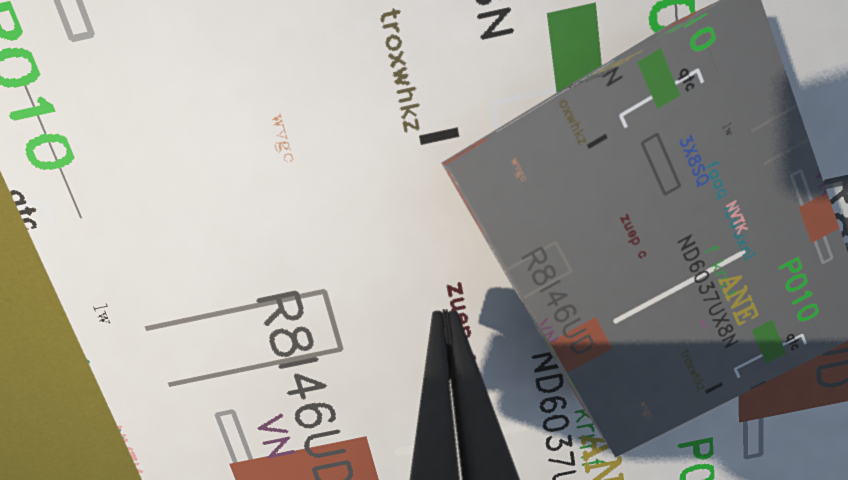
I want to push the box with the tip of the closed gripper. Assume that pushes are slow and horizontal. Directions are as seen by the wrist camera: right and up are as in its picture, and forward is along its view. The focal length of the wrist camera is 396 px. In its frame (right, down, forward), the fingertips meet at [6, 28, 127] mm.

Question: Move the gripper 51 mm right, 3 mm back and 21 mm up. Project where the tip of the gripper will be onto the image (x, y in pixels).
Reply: [608, 262]

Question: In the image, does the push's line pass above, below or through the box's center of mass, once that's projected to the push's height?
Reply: Through it

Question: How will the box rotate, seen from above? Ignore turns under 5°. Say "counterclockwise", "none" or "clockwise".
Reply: none

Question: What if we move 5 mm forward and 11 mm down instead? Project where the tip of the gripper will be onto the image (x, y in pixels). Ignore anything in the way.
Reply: [443, 357]

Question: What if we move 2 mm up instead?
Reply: [444, 319]

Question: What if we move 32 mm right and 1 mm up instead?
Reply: [545, 324]
